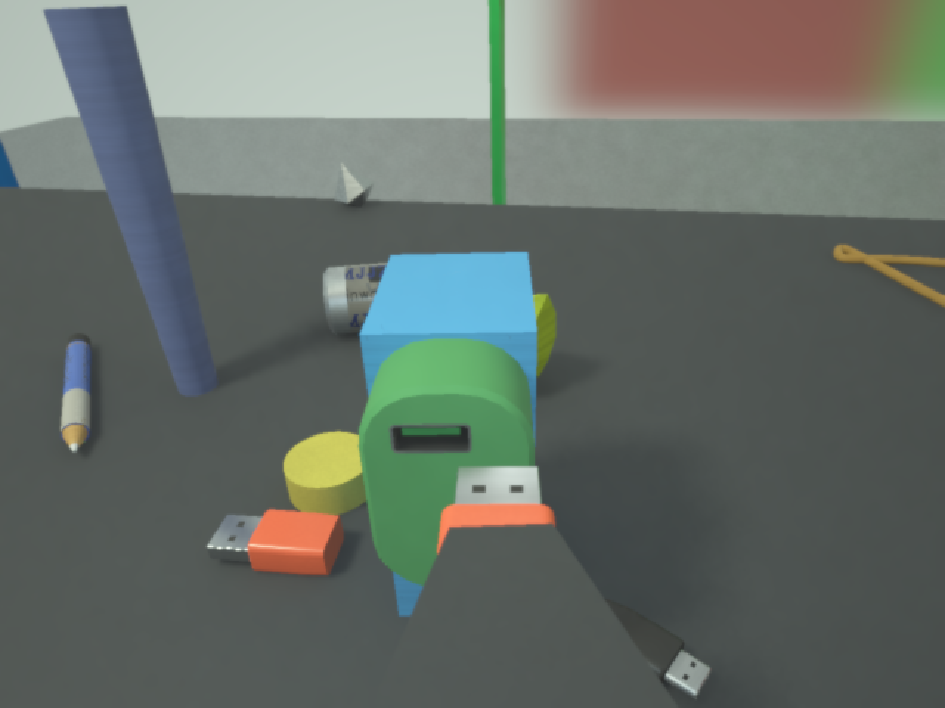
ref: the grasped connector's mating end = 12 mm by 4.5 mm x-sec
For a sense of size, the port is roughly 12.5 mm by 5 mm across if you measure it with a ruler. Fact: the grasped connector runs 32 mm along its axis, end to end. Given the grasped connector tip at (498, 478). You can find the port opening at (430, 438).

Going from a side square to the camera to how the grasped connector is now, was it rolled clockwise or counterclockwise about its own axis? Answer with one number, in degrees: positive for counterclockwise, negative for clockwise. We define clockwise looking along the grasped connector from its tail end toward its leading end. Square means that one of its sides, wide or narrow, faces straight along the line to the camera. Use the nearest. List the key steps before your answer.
Across its leading end, its midline runs from (458, 478) to (538, 478)
Square to the camera, that would run from (458, 477) to (538, 478)
So it's rolled about 1° counterclockwise
=> +1
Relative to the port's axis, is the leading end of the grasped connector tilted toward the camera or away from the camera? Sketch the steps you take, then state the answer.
Leading end at (498, 478)
10 mm back along its center line: (498, 521)
If it were straight, that would be at (498, 527)
The difference has a component of 5.2 px toward the camera
At about 5.37 px/mm, that's 5.2 / 5.37 = 1.0 mm
Its tail end leans asin(1.0 / 10) = 6° that way, so its leading end points away from the camera
=> away
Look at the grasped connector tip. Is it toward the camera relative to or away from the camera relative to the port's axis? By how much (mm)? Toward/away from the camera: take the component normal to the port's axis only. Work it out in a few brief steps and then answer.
Leading end at (498, 478), port at (430, 438)
Gap along the axis ≈ 10.3 mm
Pushed straight in, it lands at (498, 436)
Its miss has a component of 7.2 px toward the camera
Scale that way ≈ 4.84 px/mm
Offset = 7.2 / 4.84 = 1.5 mm
=> toward, 1.5 mm
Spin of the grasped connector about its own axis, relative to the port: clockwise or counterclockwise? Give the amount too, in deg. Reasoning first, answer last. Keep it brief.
Across its leading end, its midline runs from (458, 478) to (538, 478)
Matched to the port, that would run from (458, 478) to (538, 478)
So it's rolled about 0°
=> 0°
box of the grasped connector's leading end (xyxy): [457, 465, 538, 490]
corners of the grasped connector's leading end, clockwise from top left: (457, 465), (538, 465), (538, 490), (459, 490)
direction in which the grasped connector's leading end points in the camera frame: [0.04, -0.41, 0.91]
